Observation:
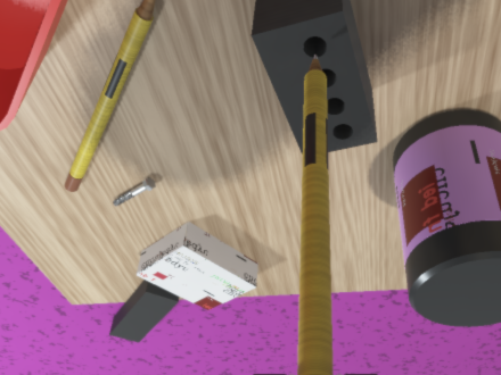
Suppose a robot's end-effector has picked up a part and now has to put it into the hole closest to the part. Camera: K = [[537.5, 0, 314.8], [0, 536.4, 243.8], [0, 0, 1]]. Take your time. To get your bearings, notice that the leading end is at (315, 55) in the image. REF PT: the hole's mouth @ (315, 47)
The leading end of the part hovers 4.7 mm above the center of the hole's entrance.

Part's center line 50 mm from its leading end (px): (315, 151)
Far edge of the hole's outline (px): (315, 57)
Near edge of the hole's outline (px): (315, 36)
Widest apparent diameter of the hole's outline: 24 px
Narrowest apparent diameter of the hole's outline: 21 px
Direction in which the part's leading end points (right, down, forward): [0.00, -0.77, 0.64]
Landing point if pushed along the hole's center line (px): (315, 47)
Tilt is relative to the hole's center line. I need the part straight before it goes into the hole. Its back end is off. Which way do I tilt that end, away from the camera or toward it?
Away from the camera.
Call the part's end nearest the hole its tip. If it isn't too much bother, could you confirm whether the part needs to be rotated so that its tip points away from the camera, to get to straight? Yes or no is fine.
No
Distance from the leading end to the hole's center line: 0.2 mm
